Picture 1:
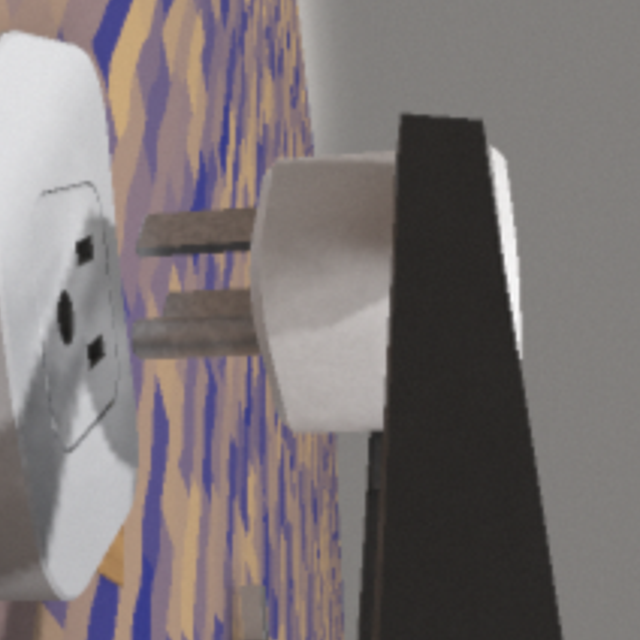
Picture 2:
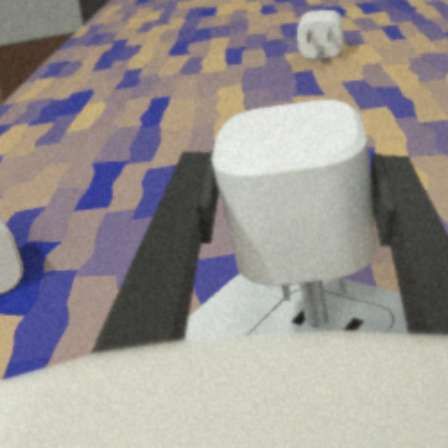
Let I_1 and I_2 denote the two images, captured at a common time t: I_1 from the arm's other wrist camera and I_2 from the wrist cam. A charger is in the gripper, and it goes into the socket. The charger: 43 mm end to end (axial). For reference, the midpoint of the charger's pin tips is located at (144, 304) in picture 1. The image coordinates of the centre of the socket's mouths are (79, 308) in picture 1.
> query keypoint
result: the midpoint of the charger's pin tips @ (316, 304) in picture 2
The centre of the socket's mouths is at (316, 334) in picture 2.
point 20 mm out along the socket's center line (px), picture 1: (243, 298)
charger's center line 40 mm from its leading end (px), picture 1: (483, 285)
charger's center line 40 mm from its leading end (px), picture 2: (290, 144)
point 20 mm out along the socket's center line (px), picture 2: (308, 261)
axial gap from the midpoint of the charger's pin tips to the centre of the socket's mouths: 7.9 mm
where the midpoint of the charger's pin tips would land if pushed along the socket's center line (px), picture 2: (318, 331)
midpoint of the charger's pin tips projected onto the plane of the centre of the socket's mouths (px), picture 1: (81, 308)
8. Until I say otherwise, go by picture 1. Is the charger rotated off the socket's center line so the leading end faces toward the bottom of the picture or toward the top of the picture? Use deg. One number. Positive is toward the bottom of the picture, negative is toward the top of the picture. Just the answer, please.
-1
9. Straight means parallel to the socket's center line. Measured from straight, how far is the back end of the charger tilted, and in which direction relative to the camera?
4°, toward the camera
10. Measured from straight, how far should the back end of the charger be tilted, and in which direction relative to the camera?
4°, away from the camera
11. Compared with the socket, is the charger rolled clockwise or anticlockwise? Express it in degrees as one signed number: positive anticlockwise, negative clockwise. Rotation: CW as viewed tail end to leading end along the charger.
33
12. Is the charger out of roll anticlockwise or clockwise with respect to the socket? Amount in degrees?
anticlockwise, 33 deg
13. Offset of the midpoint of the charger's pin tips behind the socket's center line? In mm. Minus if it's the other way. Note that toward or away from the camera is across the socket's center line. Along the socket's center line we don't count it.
1.1
